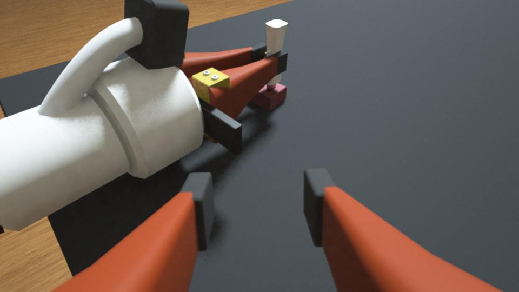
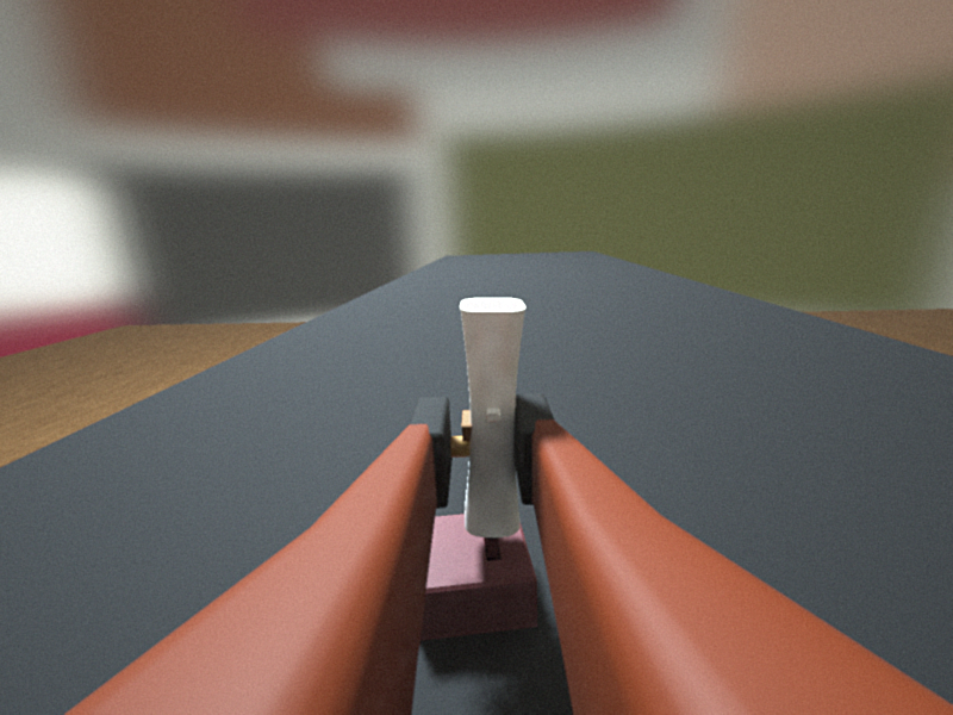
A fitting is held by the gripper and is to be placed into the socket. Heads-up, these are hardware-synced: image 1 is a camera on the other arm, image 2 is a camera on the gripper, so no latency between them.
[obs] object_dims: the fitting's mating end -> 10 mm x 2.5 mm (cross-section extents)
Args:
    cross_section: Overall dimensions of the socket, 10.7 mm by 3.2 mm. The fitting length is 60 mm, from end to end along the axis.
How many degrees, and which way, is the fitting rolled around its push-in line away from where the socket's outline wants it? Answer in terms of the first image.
5° clockwise.

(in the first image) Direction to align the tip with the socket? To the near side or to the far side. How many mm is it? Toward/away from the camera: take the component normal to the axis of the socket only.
0.2 mm to the far side

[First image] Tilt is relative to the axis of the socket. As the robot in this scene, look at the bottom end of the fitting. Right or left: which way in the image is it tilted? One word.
left

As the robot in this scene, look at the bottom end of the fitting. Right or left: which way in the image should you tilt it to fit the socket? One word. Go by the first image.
right
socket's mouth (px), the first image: [271, 88]
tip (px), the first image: [270, 88]
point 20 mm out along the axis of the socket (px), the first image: [272, 69]
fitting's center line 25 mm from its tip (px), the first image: [273, 64]
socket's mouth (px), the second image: [491, 543]
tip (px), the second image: [491, 543]
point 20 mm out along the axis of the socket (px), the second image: [489, 473]
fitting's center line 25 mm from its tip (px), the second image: [491, 454]
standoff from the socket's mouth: 0.2 mm
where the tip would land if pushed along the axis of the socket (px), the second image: [491, 544]
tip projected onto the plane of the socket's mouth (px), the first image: [270, 88]
